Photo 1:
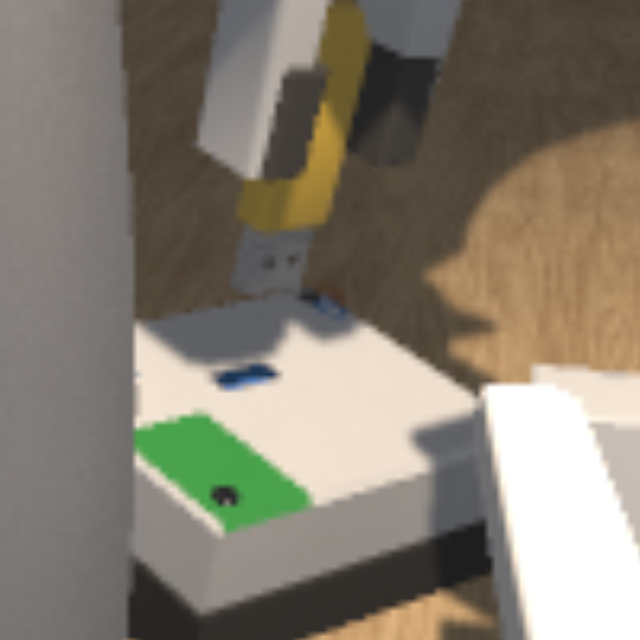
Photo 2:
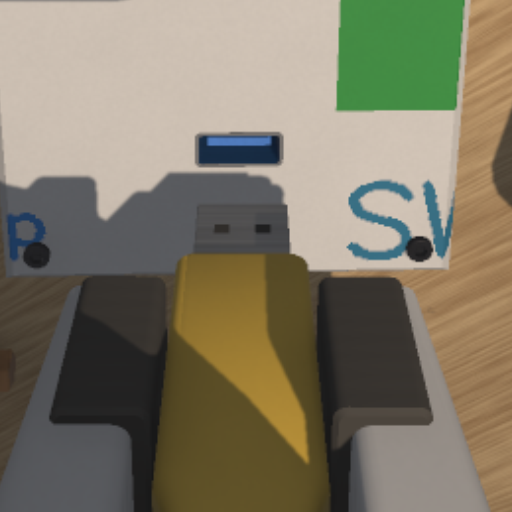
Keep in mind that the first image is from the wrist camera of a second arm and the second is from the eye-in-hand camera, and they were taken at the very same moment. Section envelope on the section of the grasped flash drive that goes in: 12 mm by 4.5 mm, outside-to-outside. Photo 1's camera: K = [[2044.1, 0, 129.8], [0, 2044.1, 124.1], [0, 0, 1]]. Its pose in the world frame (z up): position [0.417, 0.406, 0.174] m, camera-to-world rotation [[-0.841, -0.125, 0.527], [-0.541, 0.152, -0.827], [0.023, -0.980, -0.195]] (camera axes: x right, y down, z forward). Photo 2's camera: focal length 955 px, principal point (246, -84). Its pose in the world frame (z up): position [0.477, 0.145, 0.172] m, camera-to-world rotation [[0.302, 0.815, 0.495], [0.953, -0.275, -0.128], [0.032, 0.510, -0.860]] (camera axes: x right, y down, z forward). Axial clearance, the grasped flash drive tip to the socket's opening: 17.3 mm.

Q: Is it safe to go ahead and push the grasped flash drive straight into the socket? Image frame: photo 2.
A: Yes. It's lined up and straight, so guide it straight in.

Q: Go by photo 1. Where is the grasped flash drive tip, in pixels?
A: (265, 286)

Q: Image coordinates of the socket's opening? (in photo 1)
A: (245, 376)

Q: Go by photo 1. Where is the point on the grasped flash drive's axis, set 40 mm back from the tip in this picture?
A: (319, 62)

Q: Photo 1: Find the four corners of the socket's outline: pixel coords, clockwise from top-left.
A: (208, 376), (262, 363), (280, 376), (226, 390)

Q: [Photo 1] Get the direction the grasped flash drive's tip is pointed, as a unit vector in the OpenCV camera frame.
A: [-0.19, 0.92, 0.35]

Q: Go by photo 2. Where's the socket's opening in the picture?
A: (239, 149)

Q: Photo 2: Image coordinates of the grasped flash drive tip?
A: (242, 217)

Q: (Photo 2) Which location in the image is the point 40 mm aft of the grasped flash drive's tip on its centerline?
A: (241, 470)

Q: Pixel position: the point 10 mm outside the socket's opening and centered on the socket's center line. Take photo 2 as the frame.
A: (240, 187)

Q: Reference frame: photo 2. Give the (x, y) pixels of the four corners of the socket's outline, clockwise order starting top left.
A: (198, 136), (279, 135), (279, 162), (198, 164)

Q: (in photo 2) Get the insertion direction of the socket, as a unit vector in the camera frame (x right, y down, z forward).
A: [-0.03, -0.30, 0.95]

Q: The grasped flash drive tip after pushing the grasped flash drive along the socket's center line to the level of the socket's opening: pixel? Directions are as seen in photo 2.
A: (239, 149)

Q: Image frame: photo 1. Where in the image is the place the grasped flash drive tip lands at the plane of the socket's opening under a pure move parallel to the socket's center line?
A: (245, 376)

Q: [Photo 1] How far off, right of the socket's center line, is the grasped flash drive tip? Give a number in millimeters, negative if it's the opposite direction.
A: +0.1

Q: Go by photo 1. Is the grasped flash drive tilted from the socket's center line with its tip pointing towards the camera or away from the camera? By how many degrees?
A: Towards, 1 degree
